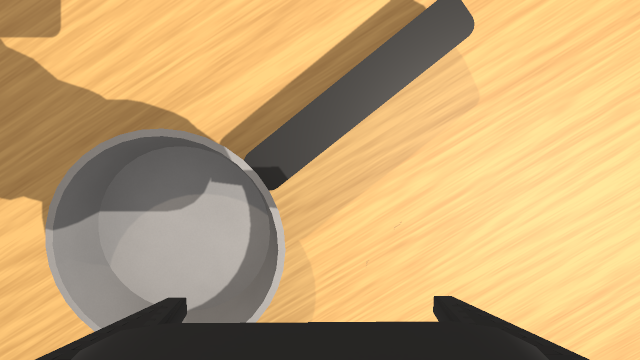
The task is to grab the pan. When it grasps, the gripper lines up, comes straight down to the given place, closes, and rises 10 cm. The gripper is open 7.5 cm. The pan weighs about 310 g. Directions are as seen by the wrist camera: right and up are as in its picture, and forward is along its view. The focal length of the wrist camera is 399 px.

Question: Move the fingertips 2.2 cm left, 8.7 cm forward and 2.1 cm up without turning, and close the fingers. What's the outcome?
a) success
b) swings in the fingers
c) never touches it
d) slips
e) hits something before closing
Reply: b

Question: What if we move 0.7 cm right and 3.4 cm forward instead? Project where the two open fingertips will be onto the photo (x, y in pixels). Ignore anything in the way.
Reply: (233, 278) and (425, 277)

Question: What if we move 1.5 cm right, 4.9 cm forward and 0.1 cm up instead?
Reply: (260, 266) and (435, 265)

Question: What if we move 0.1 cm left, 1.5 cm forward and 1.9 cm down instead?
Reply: (198, 348) and (416, 346)

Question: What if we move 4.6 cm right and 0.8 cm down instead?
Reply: (338, 331) and (582, 330)

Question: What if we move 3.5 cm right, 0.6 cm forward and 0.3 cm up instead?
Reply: (303, 290) and (537, 288)

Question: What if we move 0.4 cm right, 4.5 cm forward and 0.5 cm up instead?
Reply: (233, 259) and (412, 258)

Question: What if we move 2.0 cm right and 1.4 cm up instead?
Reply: (251, 258) and (496, 257)

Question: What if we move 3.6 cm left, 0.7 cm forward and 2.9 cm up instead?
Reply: (82, 209) and (316, 209)
